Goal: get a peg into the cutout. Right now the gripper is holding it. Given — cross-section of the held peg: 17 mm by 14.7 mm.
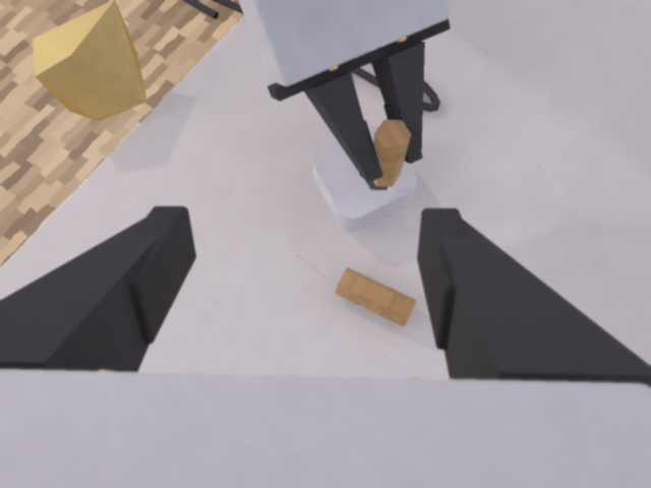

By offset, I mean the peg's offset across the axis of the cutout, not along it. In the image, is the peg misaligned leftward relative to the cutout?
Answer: No
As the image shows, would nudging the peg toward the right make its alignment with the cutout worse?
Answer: Yes
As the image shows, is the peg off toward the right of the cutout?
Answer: Yes
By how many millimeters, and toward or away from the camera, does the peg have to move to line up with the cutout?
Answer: 3.2 mm away from the camera.
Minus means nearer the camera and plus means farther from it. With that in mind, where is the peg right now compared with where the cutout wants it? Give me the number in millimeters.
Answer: -3.2 mm
